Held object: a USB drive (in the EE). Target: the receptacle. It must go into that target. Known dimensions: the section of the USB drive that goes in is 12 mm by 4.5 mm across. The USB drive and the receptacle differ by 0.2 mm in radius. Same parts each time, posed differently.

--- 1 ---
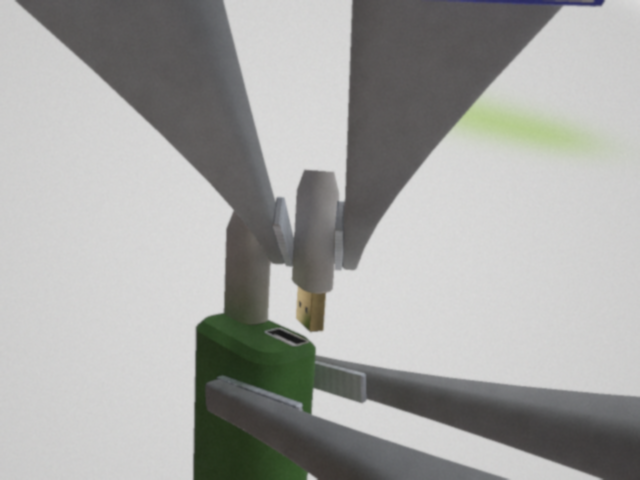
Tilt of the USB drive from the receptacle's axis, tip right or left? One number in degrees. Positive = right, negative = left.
0.0
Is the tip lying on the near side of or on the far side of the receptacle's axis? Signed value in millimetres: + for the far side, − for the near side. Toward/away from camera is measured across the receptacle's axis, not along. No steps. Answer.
6
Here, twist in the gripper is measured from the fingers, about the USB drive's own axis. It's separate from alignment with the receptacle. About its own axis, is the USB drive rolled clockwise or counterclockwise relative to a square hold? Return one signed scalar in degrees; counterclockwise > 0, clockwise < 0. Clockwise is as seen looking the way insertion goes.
26.8

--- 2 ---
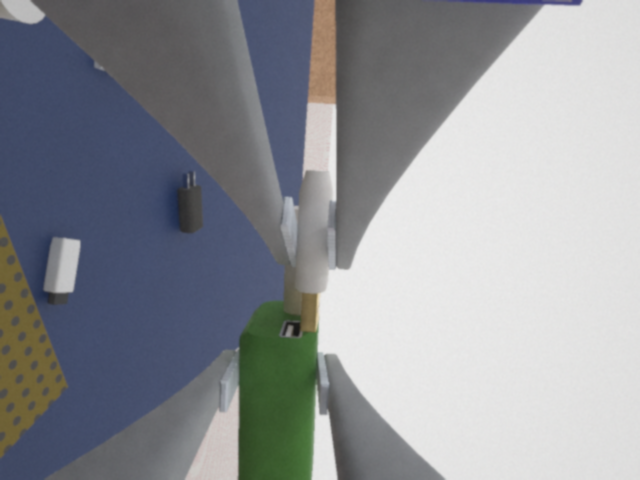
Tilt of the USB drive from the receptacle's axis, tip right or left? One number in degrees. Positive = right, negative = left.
-0.8
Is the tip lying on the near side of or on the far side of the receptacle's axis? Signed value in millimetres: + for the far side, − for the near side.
3
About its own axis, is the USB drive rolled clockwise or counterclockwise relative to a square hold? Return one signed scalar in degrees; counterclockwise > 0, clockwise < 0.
0.0

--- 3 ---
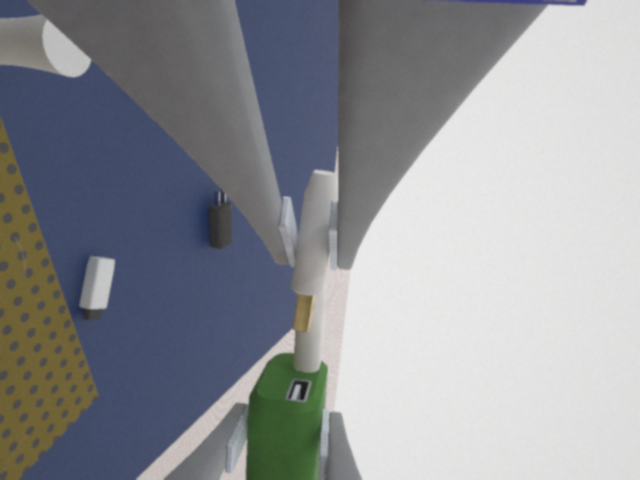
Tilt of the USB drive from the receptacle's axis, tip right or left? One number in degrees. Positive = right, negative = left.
-4.8
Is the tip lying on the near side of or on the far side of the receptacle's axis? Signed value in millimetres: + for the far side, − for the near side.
0
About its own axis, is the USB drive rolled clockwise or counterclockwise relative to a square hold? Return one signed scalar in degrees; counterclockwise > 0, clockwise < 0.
-0.2

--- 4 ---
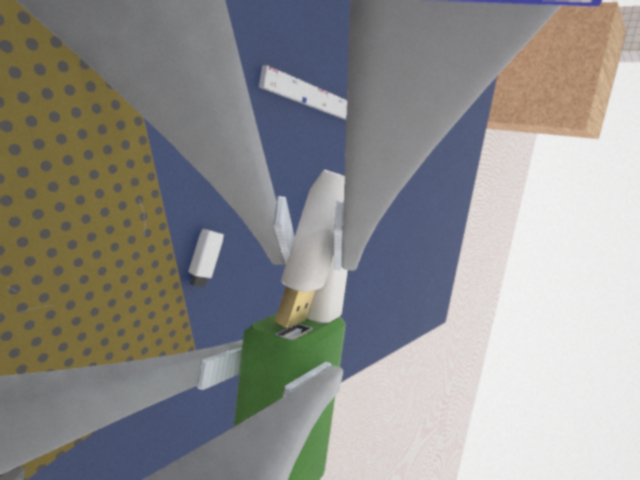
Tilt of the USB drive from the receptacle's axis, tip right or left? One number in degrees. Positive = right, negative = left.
-10.8
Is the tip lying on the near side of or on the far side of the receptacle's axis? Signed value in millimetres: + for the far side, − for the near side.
1
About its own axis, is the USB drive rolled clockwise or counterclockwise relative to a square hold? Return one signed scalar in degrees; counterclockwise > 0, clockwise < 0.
-21.5

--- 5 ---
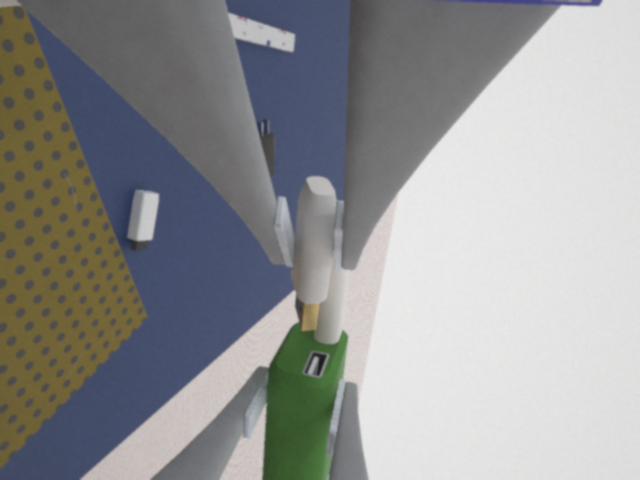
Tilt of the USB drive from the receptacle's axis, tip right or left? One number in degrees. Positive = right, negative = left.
-1.6
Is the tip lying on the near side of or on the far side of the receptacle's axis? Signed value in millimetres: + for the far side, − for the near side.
1
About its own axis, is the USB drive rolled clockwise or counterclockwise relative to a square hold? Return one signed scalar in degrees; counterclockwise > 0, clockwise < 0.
18.4

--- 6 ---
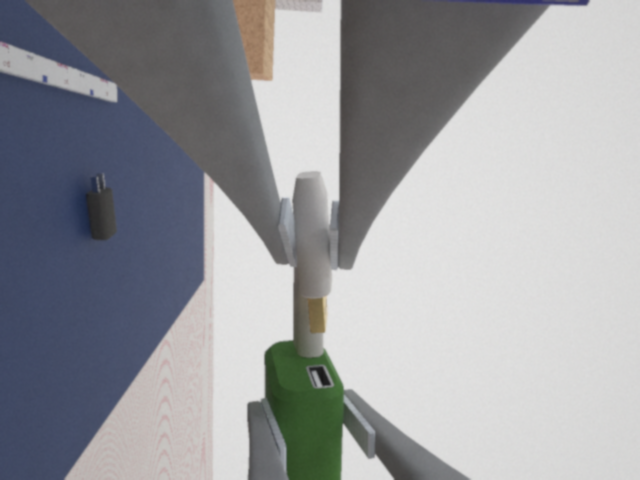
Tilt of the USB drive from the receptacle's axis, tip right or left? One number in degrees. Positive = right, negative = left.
4.6
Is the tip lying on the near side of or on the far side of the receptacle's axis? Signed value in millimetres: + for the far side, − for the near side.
1
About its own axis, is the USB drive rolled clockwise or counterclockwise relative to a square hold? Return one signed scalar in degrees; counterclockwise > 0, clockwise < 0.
0.5

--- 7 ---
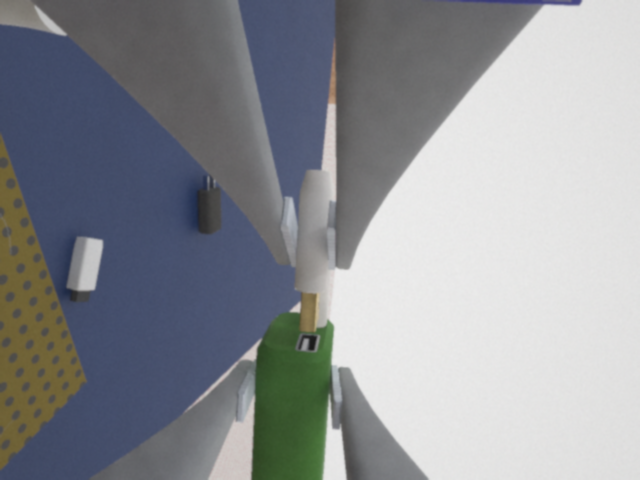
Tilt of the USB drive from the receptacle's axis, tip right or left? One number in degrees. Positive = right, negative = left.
0.0
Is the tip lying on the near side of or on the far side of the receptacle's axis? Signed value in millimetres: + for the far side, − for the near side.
0
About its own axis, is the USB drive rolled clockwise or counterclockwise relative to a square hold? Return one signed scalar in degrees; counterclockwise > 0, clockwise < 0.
0.0

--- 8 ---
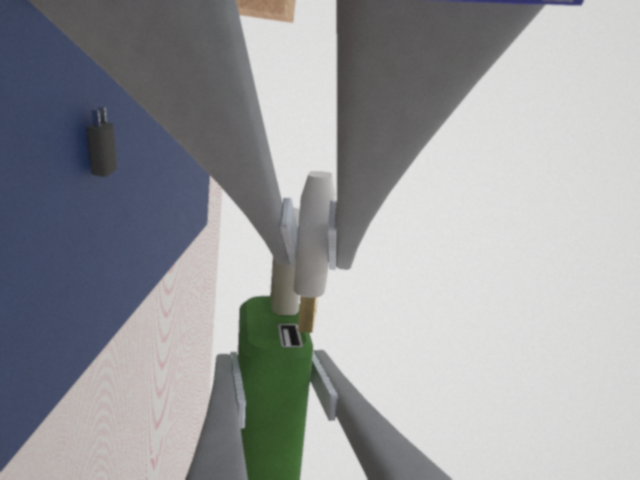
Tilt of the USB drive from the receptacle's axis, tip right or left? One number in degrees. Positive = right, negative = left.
0.2
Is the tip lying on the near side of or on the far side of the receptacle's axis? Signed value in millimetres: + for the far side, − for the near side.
1
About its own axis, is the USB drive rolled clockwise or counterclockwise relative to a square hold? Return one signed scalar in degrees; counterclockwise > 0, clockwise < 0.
-0.1
